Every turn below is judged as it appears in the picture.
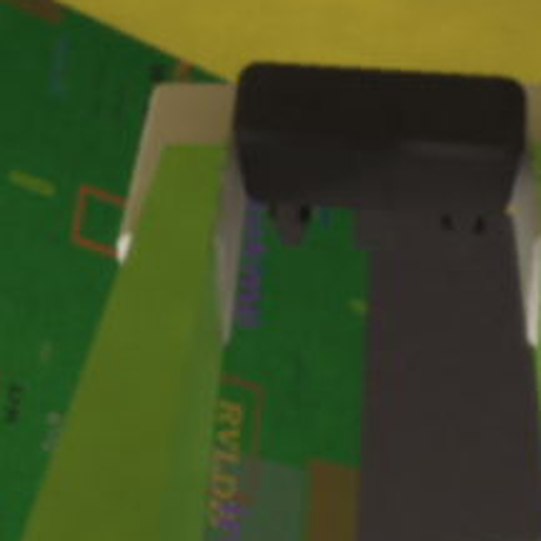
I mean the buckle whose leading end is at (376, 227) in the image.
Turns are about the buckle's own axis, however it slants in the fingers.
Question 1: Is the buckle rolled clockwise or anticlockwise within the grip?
clockwise

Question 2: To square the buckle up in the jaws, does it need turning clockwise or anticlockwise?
anticlockwise

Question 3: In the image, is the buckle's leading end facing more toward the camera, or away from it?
away
